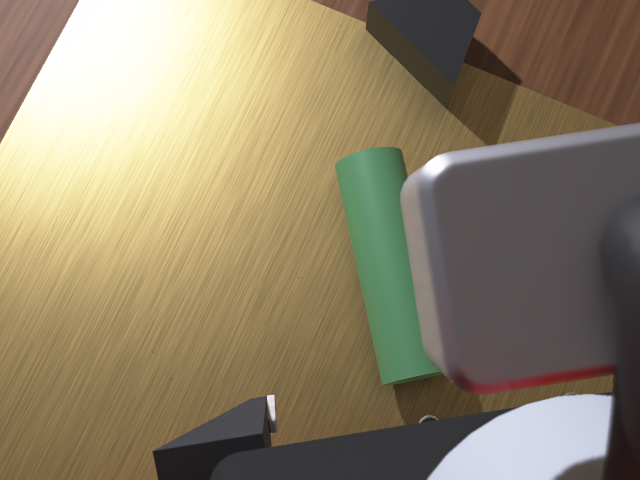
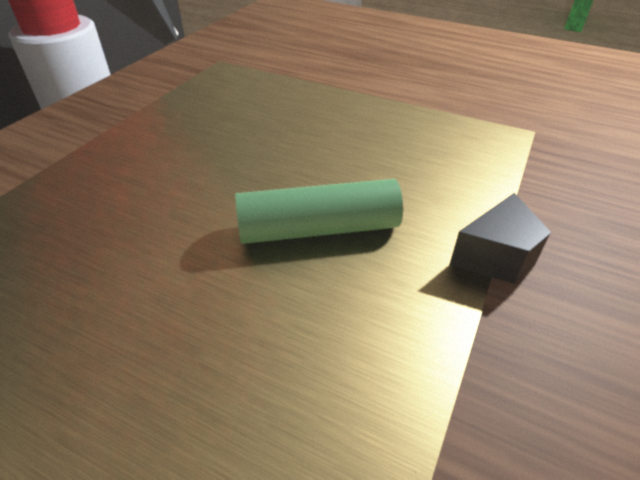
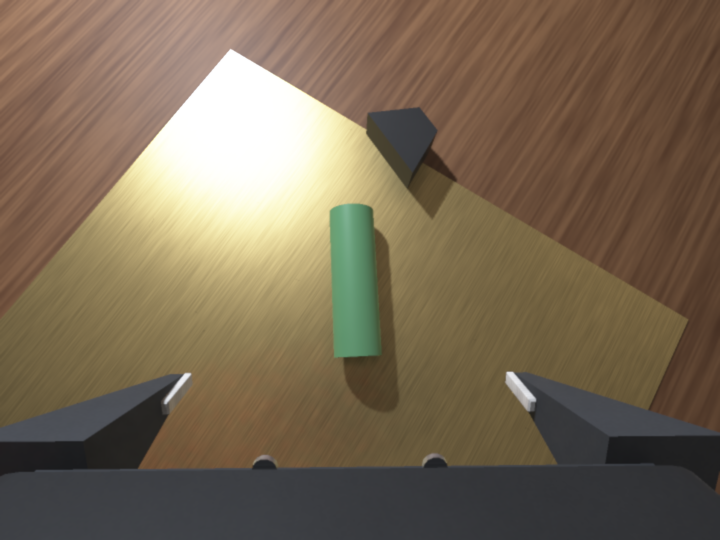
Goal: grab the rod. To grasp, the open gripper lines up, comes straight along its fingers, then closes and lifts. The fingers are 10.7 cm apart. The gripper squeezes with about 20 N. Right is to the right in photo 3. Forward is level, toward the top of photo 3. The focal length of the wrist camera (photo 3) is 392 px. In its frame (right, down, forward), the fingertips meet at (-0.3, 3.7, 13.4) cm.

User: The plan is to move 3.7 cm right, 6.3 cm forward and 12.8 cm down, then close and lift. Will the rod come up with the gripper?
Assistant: Yes.

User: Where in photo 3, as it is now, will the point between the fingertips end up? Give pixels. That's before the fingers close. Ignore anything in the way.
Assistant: (403, 275)

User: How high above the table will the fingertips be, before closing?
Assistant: 1.7 cm

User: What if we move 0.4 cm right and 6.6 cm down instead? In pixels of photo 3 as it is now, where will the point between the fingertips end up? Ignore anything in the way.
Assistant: (357, 371)

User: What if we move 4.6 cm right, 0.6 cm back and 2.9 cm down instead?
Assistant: (462, 390)

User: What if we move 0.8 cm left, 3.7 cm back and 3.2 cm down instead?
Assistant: (329, 468)

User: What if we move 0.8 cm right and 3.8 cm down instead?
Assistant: (368, 373)

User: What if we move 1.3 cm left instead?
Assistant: (312, 378)

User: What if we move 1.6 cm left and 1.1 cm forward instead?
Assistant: (305, 346)

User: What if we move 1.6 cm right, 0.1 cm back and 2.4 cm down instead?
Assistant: (390, 376)

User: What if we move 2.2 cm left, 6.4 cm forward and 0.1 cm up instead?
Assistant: (292, 200)
